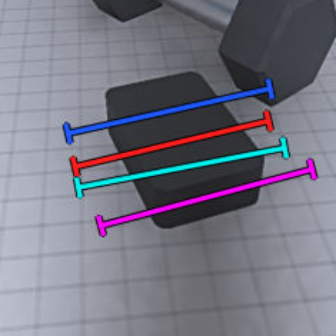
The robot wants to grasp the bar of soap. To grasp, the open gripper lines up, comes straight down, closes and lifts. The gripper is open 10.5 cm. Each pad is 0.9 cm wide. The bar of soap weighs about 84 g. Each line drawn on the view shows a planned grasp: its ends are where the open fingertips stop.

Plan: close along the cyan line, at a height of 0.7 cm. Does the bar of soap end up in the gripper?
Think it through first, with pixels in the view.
Open fingertips: (78, 187) and (284, 147)
Way in: clear.
The fingers overlap it by 1.7 cm from their tips.
Width at the pads: 5.3 cm
Once gripped, the pads press on it head-on.
Weight: about 84 g
Center of mass: (179, 143), 1.2 cm horizontally from the middle of where it's gripped
The pads can hold that.
Answer: Yes.
